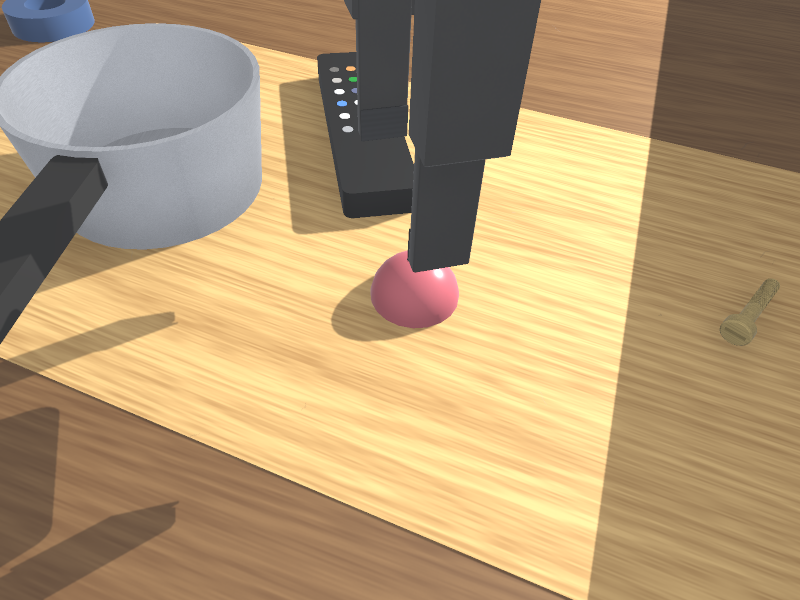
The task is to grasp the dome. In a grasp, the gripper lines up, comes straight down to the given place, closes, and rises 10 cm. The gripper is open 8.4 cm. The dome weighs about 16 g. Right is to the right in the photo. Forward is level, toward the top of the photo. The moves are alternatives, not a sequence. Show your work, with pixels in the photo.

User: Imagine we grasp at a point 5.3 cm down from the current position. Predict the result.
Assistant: Open fingertips: [383, 222] and [426, 339]
Their height above the table: 1.5 cm
Way in: clear.
The fingers overlap it by 0.8 cm from their tips.
They meet a corner or a slope.
That's too steep for friction to hold.
Answer: It slips out of the fingers as they lift.

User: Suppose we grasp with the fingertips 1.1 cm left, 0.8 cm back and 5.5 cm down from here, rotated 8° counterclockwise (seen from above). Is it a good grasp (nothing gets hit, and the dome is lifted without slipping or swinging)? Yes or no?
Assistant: Open fingertips: [352, 236] and [414, 351]
Their height above the table: 1.4 cm
Way in: clear.
The fingers overlap it by 0.8 cm from their tips.
They meet a corner or a slope.
That's too steep for friction to hold.
Answer: No

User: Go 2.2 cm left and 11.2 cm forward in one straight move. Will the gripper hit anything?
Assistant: Path of the gripper's tip: [407, 191] to [366, 67]
Height above the table: 6.8 cm to 6.8 cm
Nothing is in the way.
Answer: No

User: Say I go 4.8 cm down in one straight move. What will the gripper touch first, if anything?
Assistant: Path of the gripper's tip: [407, 191] to [403, 268]
Height above the table: 6.8 cm to 2.1 cm
Nothing is in the way.
Answer: Nothing

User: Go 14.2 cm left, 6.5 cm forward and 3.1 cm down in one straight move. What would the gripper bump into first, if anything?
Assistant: Path of the gripper's tip: [407, 191] to [143, 157]
Height above the table: 6.8 cm to 3.7 cm
After 6.7 cm, a finger hits the pan at [246, 99].
Answer: The pan
